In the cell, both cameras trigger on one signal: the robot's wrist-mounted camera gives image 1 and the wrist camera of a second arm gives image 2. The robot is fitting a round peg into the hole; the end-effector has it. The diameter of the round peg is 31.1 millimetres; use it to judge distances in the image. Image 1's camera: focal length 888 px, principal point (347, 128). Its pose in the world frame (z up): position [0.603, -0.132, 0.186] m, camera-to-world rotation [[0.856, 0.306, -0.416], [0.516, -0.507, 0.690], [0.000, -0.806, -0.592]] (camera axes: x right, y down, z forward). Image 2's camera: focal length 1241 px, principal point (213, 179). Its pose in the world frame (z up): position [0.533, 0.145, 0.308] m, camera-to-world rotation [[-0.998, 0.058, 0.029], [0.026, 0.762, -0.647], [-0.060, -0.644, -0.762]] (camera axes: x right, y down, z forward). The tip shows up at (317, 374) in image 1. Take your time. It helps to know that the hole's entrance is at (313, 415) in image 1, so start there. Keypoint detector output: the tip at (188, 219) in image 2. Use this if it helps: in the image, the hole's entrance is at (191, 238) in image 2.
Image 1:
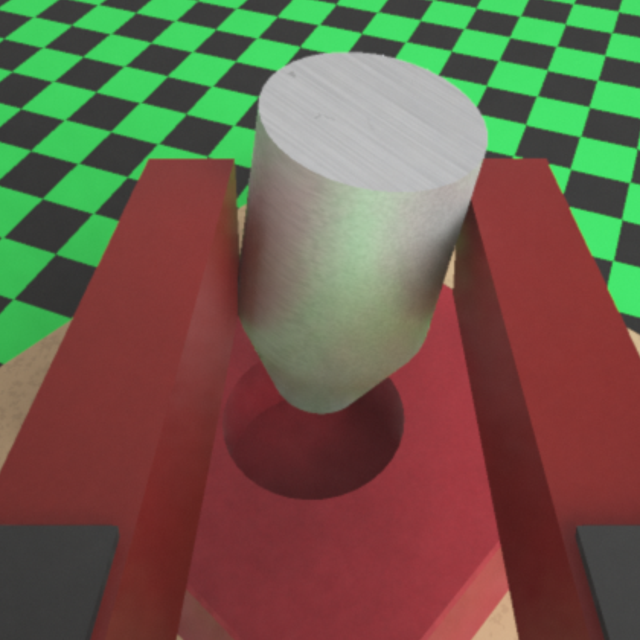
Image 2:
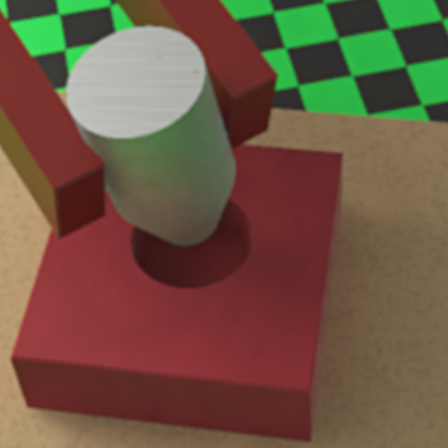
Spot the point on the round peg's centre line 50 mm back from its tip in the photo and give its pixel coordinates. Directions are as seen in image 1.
(367, 146)
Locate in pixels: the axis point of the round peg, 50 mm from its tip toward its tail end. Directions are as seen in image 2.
(141, 96)
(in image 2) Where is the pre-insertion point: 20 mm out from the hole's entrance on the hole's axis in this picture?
(185, 188)
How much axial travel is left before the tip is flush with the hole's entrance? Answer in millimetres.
9.6 mm
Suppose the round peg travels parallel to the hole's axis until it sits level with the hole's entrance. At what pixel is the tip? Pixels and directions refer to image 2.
(191, 242)
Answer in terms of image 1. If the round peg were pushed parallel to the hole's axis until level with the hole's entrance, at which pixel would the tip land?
(318, 409)
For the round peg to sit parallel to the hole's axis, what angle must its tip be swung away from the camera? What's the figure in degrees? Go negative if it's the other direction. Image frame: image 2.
-3.8
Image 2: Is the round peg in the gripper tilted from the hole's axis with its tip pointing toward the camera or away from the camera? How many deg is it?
Away, 3.8 degrees
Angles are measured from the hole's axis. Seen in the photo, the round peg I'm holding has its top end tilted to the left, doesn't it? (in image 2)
Yes
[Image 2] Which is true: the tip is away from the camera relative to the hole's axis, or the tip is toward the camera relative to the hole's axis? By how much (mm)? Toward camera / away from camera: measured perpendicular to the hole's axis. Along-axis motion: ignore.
Toward, 1.5 mm
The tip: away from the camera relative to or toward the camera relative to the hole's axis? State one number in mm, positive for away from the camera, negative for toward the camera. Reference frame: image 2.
-1.5
